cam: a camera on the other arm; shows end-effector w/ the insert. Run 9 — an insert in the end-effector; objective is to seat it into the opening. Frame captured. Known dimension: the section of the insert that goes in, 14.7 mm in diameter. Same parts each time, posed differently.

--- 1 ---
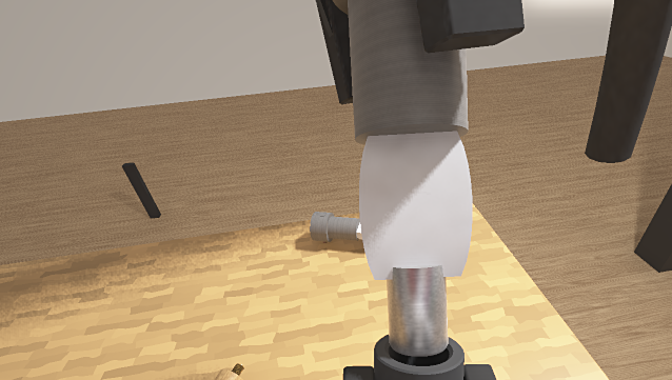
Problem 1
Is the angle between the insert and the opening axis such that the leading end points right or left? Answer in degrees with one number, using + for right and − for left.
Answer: 2.8
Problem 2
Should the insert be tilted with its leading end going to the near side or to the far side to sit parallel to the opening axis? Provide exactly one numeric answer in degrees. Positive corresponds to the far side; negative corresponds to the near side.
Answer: 4.3
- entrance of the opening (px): (418, 348)

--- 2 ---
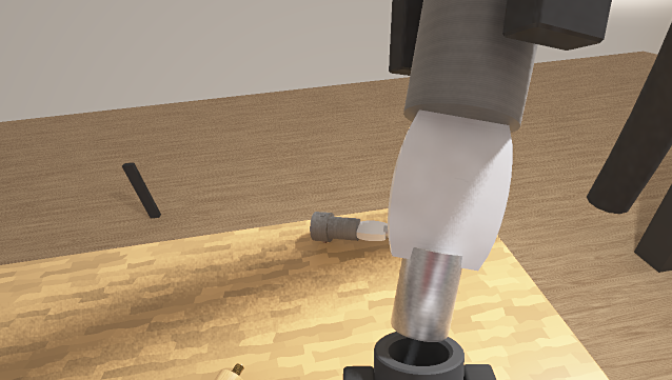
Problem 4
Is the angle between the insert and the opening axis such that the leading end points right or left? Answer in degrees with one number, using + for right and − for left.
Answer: -9.9
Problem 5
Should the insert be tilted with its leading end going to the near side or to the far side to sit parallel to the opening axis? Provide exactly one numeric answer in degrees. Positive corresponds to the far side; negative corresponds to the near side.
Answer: 5.0
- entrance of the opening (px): (418, 348)

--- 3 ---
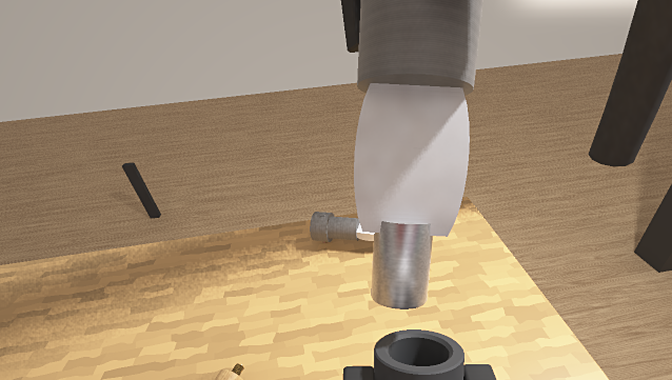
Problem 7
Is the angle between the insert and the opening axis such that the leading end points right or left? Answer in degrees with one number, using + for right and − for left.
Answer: -4.0
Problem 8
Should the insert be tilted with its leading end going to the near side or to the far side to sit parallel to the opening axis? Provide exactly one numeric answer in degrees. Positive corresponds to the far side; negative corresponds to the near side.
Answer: -1.1
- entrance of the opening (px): (418, 348)

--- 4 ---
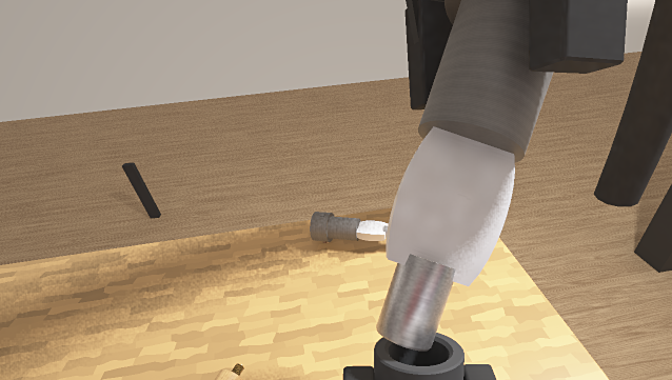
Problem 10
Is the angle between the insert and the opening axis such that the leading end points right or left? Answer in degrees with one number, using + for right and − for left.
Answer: -18.2
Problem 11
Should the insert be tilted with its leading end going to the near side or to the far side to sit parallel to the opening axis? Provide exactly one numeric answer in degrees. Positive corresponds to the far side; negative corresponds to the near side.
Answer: 11.3
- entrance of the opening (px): (418, 348)

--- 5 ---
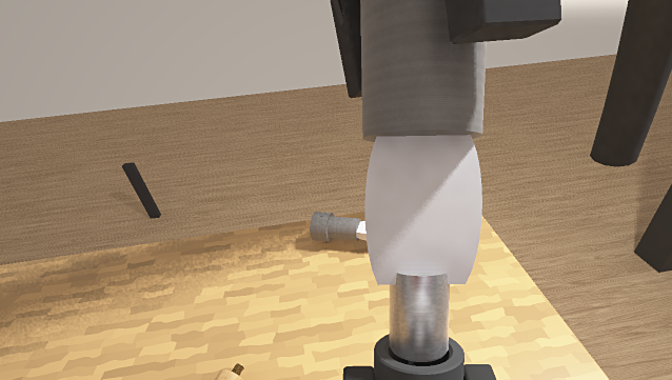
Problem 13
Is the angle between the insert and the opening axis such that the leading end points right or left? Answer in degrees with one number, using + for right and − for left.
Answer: 0.0
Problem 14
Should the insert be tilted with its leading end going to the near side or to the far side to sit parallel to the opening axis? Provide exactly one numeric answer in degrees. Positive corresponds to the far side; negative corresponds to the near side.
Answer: 0.0
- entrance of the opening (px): (418, 348)

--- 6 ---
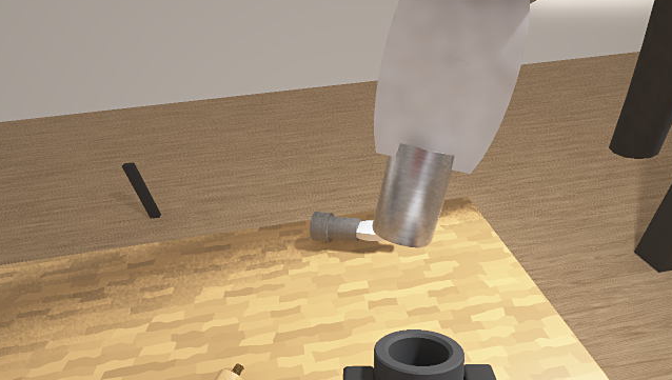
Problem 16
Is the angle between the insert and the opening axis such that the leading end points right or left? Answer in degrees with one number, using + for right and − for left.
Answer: -14.2
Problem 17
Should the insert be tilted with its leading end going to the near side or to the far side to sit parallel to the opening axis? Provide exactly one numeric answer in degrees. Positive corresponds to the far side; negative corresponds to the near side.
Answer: -9.1
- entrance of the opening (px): (418, 348)

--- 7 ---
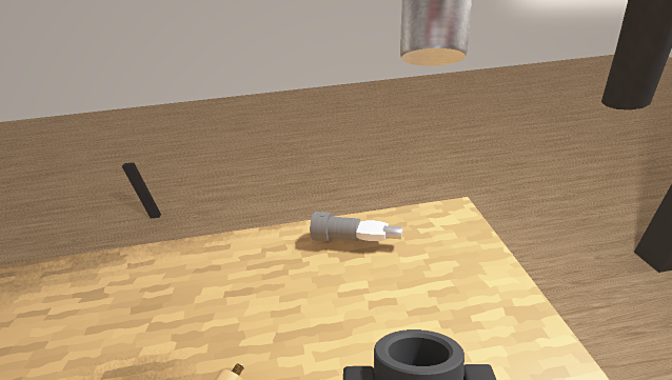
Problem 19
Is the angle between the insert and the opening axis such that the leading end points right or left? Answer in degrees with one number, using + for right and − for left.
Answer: -2.4
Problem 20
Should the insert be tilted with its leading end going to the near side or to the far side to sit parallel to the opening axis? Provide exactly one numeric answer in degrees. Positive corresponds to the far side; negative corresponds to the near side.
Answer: -3.0
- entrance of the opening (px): (418, 348)

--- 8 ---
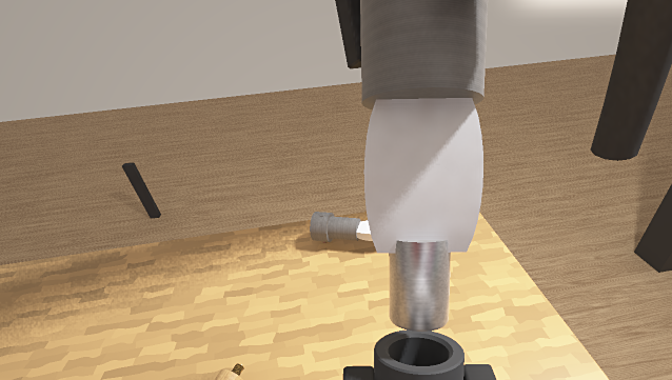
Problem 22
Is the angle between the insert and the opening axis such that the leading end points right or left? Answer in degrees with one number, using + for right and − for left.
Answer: 0.0
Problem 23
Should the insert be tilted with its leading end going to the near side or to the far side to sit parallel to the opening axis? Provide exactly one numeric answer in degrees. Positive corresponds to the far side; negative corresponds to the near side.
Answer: 0.0
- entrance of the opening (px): (418, 348)
